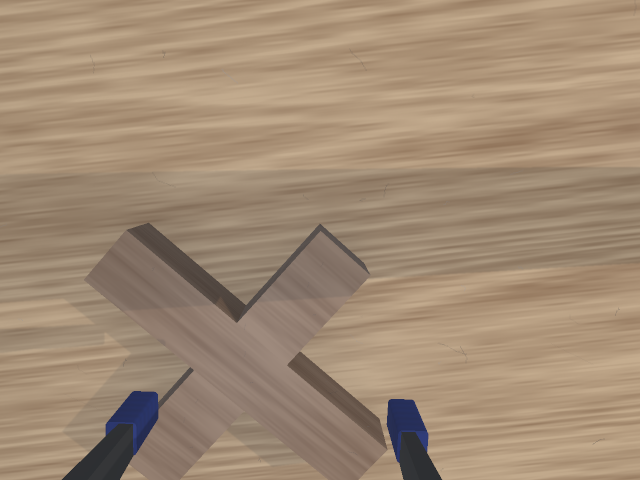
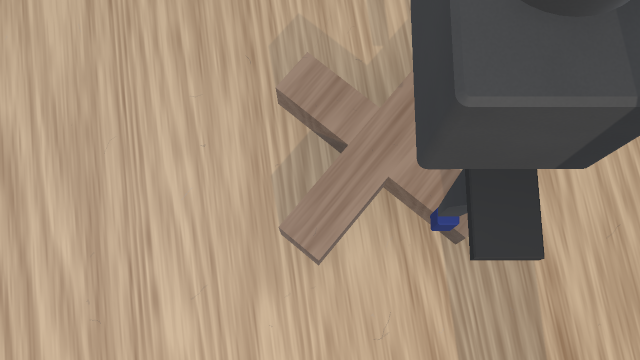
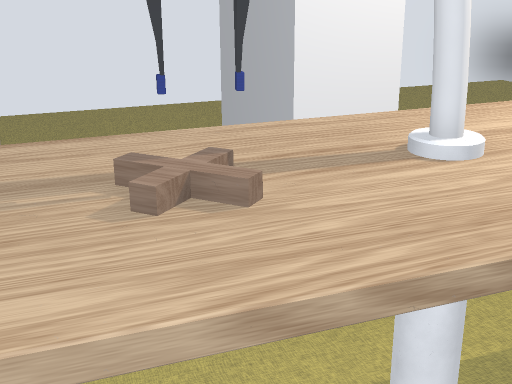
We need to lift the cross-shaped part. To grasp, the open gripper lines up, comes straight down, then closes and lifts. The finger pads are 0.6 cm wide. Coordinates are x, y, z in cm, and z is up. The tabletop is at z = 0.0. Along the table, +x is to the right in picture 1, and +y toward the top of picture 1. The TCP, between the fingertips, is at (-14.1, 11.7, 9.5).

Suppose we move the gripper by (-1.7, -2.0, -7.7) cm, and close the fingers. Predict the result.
It's held firmly, and lifts cleanly.

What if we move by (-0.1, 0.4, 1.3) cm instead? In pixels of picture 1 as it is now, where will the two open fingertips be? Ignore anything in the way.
(139, 417) and (393, 424)

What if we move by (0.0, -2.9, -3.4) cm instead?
(192, 431) and (372, 437)

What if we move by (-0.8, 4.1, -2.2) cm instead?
(151, 259) and (356, 266)

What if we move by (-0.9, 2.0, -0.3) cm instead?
(129, 339) and (357, 347)

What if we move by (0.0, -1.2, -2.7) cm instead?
(185, 398) and (375, 404)

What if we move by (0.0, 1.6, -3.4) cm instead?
(187, 318) and (373, 324)
